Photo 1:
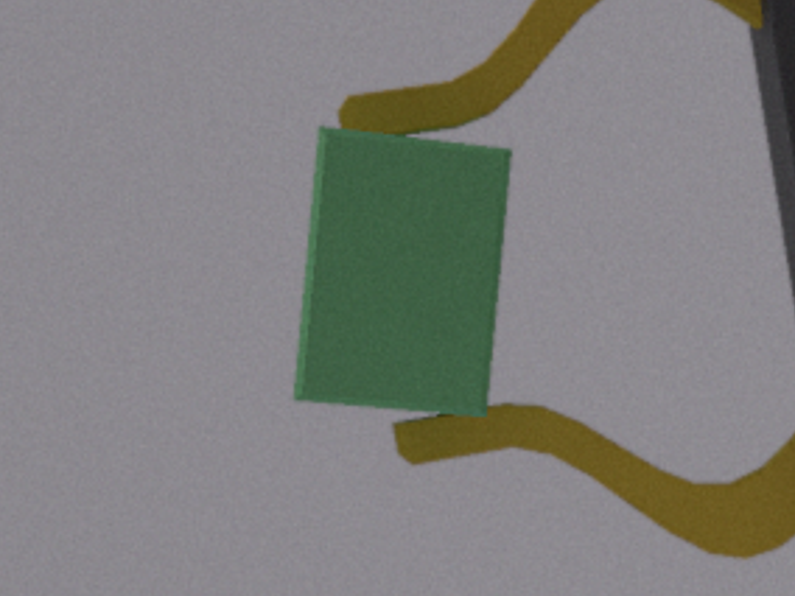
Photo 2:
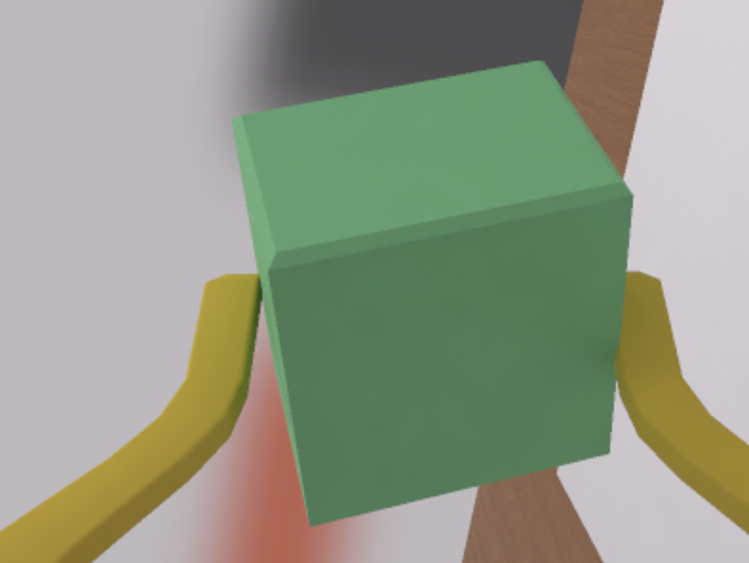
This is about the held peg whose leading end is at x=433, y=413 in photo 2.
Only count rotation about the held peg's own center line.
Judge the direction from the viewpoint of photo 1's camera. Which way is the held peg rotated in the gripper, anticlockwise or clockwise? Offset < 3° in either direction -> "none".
clockwise
